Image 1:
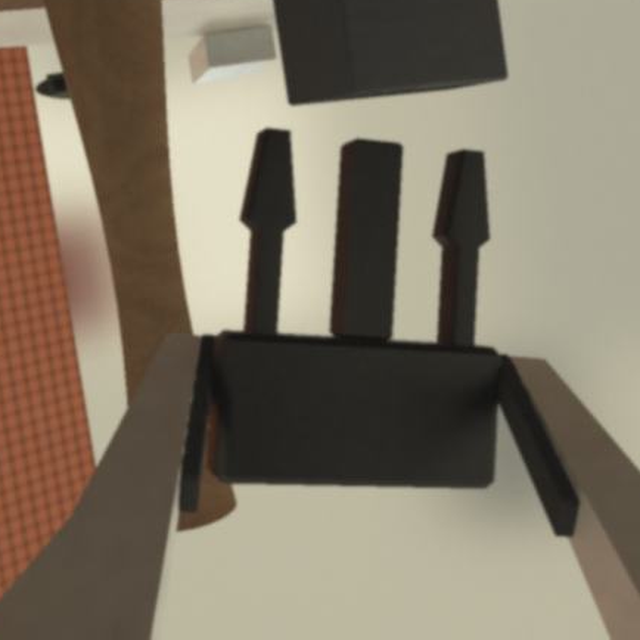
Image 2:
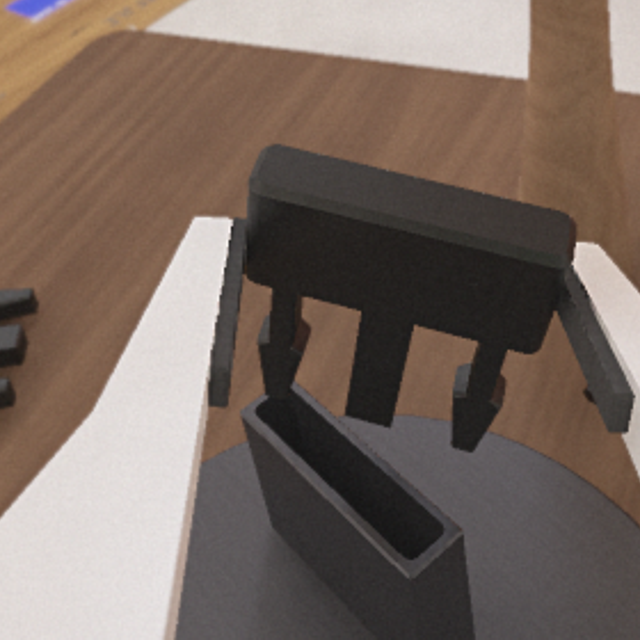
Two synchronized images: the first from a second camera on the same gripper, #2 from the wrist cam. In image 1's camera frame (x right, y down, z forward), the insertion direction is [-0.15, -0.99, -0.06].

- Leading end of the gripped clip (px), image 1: [371, 142]
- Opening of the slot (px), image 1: [408, 91]
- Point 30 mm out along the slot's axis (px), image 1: [440, 320]
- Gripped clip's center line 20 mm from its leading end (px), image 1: [362, 291]
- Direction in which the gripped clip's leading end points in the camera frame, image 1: [0.07, -0.99, 0.08]
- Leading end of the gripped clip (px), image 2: [371, 406]
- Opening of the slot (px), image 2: [342, 465]
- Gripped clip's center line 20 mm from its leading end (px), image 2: [387, 324]
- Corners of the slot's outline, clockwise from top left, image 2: [250, 410], [286, 383], [449, 529], [410, 564]
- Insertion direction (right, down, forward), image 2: [0.16, 0.82, 0.54]
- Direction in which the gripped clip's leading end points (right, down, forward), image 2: [-0.06, 0.74, 0.67]
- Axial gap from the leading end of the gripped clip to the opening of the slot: 5.8 mm
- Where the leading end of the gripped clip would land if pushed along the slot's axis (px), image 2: [376, 432]
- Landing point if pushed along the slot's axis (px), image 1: [365, 99]
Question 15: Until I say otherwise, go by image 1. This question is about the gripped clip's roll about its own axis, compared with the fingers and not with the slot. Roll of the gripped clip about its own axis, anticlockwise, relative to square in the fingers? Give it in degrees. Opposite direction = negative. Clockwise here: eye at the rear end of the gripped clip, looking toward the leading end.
-13
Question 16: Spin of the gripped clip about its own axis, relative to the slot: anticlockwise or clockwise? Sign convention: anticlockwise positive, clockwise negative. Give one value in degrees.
+36
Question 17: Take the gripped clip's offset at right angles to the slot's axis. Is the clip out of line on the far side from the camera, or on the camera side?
On the far side from the camera, 4.5 mm.
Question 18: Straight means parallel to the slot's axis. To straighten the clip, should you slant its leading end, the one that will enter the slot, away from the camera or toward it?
toward
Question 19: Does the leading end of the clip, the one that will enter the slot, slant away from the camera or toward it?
away
